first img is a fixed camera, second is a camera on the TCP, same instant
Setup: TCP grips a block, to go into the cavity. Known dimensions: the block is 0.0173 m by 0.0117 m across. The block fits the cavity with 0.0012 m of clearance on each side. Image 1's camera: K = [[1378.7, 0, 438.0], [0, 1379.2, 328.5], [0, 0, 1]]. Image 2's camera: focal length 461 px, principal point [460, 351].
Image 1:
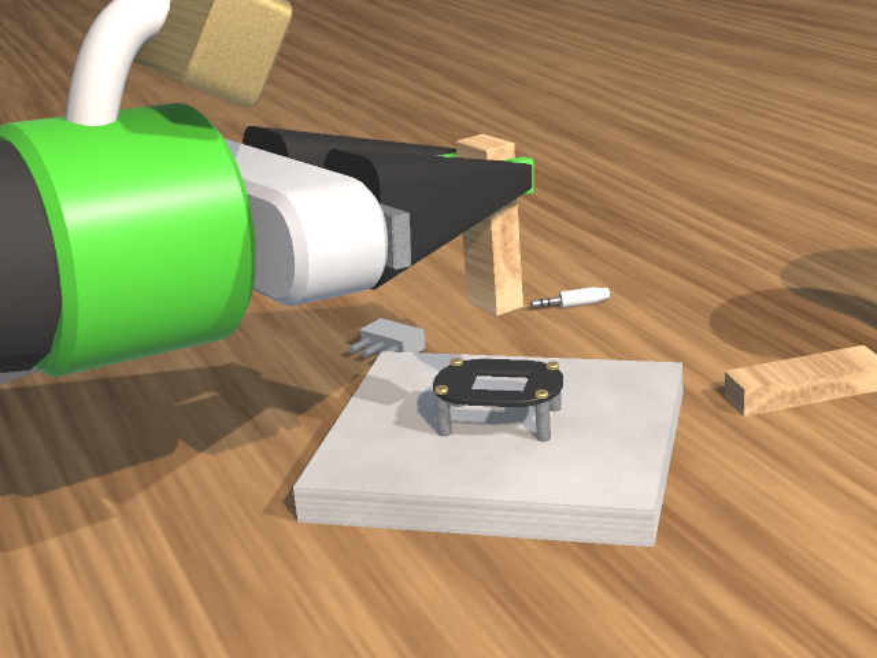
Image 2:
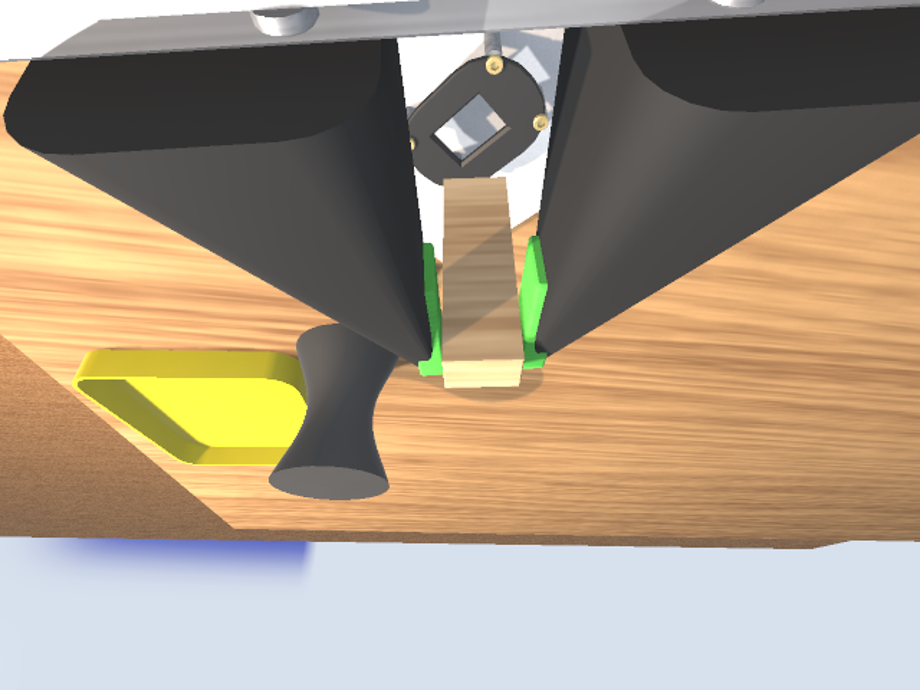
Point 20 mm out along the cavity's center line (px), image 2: [471, 172]
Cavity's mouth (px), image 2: [469, 132]

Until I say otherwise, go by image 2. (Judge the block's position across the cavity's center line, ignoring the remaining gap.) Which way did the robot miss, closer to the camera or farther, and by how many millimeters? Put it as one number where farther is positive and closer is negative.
+1 mm

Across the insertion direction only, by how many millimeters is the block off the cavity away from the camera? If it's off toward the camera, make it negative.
+1 mm

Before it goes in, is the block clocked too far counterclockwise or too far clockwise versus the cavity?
clockwise
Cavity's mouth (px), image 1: [499, 380]

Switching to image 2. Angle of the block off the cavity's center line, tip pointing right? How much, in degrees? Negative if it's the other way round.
0
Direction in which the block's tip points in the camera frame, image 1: [0.08, 0.91, 0.40]
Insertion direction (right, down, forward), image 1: [0.08, 0.91, 0.40]
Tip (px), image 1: [495, 305]
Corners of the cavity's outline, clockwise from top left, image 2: [432, 136], [479, 95], [507, 127], [461, 164]
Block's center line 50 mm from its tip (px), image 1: [486, 170]

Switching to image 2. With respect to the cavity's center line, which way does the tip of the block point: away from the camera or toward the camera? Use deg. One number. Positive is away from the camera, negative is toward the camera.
0
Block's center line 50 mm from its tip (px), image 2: [481, 337]
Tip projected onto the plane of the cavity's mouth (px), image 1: [499, 378]
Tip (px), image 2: [474, 194]
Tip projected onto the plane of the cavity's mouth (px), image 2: [472, 134]
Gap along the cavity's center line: 29 mm
